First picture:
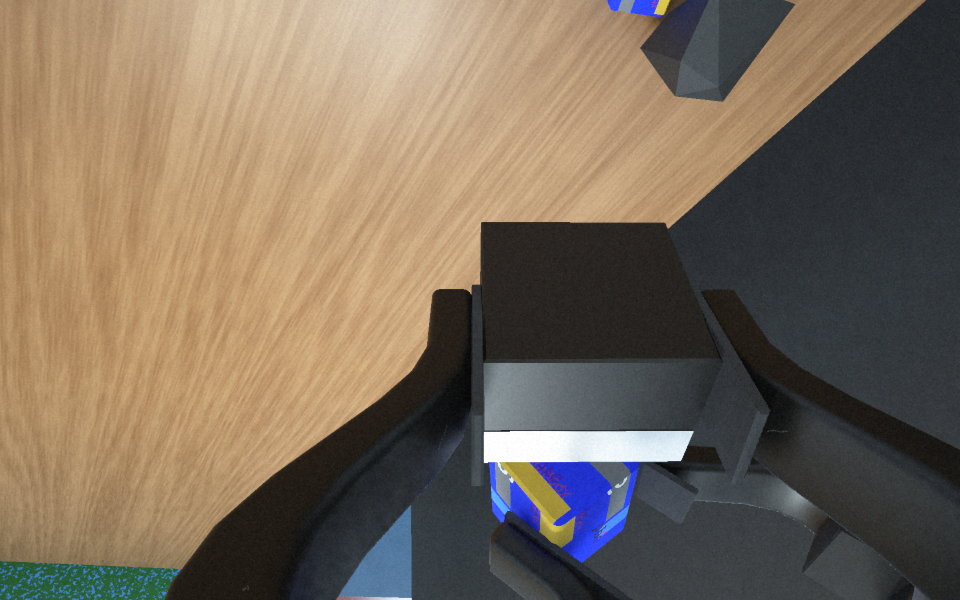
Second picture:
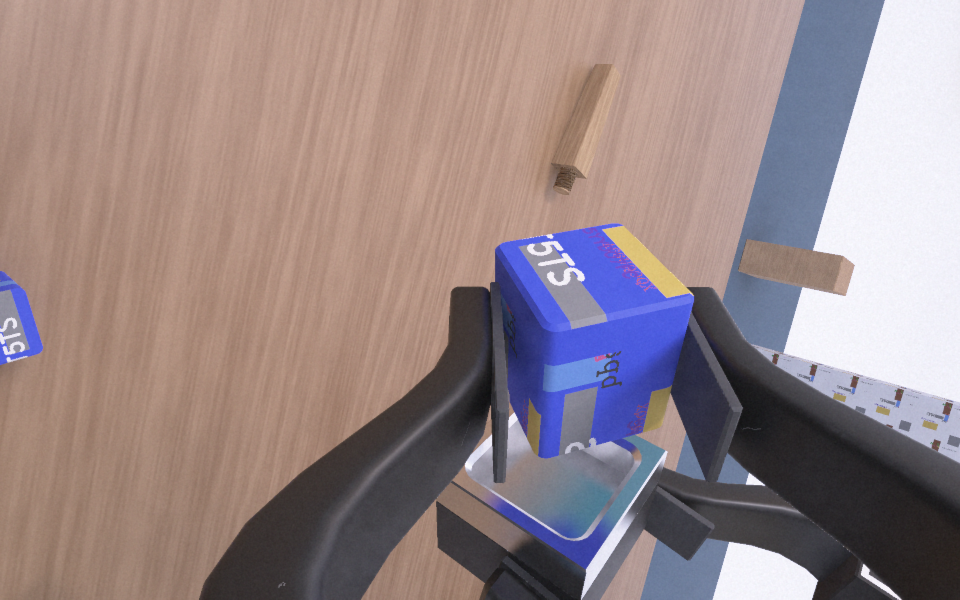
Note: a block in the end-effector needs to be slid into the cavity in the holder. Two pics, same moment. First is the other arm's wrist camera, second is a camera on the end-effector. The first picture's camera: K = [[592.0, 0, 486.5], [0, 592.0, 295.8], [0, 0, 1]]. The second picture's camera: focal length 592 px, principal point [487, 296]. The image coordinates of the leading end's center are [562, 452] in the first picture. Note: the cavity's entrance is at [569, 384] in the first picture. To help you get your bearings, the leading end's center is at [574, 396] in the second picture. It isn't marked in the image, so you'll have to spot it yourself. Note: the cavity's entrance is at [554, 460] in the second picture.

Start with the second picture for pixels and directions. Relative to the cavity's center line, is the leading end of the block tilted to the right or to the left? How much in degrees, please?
right, 1°
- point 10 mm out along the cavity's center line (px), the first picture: [564, 411]
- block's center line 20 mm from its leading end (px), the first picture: [559, 494]
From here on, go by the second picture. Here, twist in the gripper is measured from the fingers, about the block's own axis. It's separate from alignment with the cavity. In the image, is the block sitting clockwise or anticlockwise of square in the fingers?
anticlockwise
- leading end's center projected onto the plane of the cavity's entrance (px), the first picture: [573, 394]
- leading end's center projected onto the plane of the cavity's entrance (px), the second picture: [563, 467]
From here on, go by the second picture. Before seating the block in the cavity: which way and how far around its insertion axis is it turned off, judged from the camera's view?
clockwise 35°
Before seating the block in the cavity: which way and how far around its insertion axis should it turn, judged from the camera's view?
counterclockwise 35°
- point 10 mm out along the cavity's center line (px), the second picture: [558, 430]
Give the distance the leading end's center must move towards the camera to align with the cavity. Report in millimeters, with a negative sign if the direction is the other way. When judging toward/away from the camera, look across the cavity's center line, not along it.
-1.8
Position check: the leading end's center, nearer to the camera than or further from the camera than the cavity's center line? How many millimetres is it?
nearer, 1.8 mm
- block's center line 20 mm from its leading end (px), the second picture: [582, 322]
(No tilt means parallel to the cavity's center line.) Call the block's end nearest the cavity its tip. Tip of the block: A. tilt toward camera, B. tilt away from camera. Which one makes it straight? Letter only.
A
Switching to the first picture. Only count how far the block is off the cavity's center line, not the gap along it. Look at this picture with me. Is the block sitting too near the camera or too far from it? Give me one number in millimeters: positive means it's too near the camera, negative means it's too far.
+2.6 mm
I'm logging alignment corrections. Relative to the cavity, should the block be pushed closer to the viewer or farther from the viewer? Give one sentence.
It should be pushed farther from the viewer.
